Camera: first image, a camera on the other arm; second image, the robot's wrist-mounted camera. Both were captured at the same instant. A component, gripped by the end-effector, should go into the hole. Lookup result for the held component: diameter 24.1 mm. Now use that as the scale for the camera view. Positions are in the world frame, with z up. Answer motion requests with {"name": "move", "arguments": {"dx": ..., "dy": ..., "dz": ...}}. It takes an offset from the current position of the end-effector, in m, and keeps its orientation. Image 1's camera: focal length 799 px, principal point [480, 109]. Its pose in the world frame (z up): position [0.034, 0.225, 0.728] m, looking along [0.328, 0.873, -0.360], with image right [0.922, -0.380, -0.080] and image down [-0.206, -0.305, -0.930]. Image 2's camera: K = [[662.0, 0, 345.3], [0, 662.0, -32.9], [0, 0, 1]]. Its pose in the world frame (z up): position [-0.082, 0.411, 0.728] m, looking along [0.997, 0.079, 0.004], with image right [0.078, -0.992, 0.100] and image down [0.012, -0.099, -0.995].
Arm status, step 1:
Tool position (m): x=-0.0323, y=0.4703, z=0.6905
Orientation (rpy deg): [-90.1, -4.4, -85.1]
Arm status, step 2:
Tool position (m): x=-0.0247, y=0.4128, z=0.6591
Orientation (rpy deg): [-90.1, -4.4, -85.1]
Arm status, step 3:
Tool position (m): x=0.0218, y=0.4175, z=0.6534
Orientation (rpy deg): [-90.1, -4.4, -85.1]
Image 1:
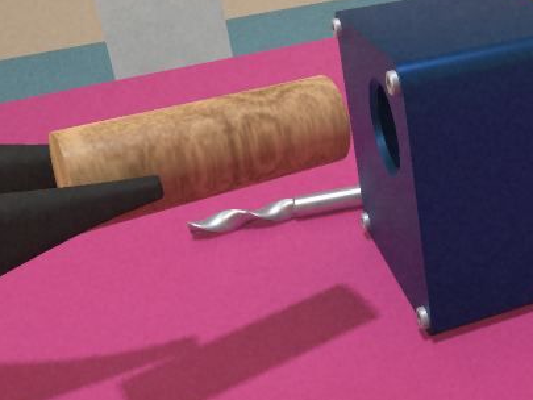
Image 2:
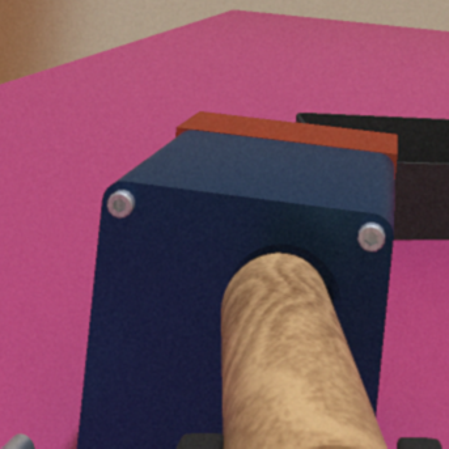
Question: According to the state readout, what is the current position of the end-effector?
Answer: x=0.0218, y=0.4175, z=0.6534
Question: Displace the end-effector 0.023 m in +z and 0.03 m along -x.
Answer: {"name": "move", "arguments": {"dx": -0.0300, "dy": 0.0000, "dz": 0.0230}}
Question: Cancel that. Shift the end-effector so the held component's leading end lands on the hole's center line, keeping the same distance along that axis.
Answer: {"name": "move", "arguments": {"dx": 0.0000, "dy": 0.0002, "dz": -0.0063}}
